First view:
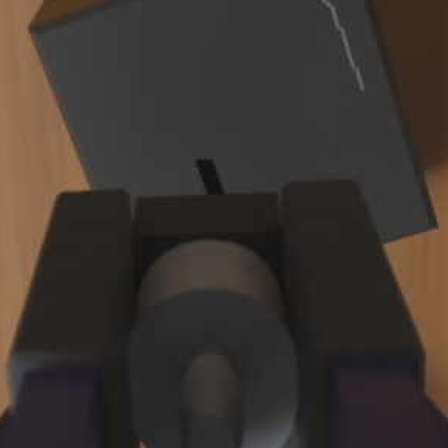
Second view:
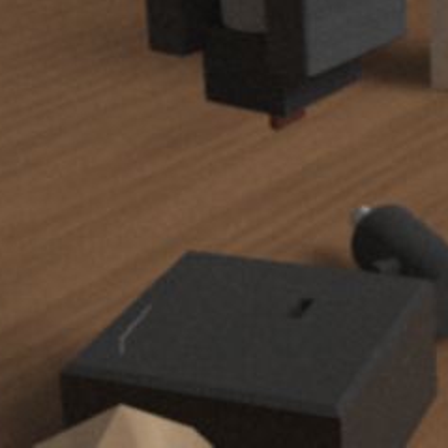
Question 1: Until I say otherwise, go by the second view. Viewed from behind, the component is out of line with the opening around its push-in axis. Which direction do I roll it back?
Counterclockwise

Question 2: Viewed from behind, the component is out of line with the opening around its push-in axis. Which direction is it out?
Clockwise

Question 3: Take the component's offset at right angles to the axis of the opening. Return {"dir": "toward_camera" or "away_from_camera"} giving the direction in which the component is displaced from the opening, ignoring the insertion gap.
{"dir": "toward_camera"}

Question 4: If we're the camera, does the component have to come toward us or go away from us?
away from us

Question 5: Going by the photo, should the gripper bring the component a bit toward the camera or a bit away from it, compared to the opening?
A bit away from the camera, 1.7 mm.
